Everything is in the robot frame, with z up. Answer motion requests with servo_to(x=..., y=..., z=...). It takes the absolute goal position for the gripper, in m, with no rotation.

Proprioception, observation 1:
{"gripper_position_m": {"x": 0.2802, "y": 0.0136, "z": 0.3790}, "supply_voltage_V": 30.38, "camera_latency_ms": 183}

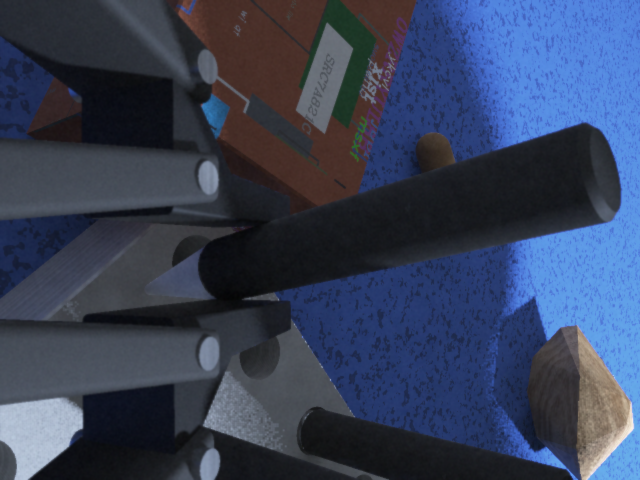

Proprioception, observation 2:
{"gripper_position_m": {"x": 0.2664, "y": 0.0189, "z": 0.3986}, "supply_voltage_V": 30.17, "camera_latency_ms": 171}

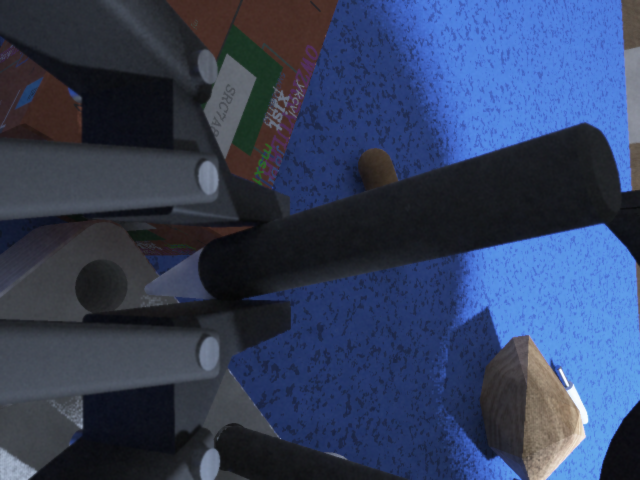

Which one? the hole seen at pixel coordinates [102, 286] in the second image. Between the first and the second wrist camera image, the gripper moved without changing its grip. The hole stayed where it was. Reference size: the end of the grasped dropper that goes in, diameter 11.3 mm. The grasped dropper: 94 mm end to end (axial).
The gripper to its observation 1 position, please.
servo_to(x=0.2802, y=0.0136, z=0.3790)

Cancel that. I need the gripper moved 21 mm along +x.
servo_to(x=0.2874, y=0.0189, z=0.3986)
